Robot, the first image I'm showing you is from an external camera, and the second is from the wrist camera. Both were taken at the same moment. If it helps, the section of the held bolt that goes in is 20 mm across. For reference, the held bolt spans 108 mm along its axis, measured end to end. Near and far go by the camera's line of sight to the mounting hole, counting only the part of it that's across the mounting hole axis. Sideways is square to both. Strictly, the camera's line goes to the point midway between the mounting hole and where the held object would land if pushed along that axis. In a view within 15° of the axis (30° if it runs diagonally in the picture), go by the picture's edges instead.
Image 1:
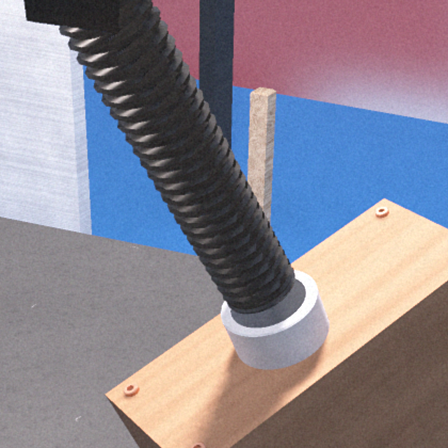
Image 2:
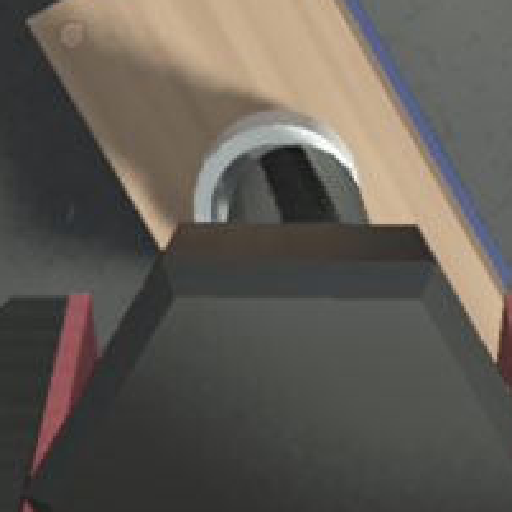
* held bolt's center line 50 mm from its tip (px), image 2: (297, 287)

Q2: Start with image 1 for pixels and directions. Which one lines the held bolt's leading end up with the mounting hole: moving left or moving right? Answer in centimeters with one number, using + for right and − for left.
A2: 0.04
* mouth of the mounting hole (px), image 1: (268, 301)
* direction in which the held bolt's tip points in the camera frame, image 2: [0.00, -0.02, 1.00]

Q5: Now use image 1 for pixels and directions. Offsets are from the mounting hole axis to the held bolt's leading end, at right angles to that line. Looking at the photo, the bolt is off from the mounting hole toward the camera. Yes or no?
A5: No
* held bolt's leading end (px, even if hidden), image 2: (297, 206)
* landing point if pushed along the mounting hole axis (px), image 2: (297, 203)
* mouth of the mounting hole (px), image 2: (277, 208)
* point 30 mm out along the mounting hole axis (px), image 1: (228, 204)
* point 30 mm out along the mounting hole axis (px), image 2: (273, 272)
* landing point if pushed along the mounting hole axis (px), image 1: (264, 294)
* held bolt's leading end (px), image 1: (261, 289)
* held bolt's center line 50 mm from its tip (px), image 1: (168, 123)
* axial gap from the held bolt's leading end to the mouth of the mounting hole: 0.19 cm

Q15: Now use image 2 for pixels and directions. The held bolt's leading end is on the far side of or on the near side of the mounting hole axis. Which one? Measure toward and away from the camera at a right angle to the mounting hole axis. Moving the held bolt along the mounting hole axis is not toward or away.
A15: near side

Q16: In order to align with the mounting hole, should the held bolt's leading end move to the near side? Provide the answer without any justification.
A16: no
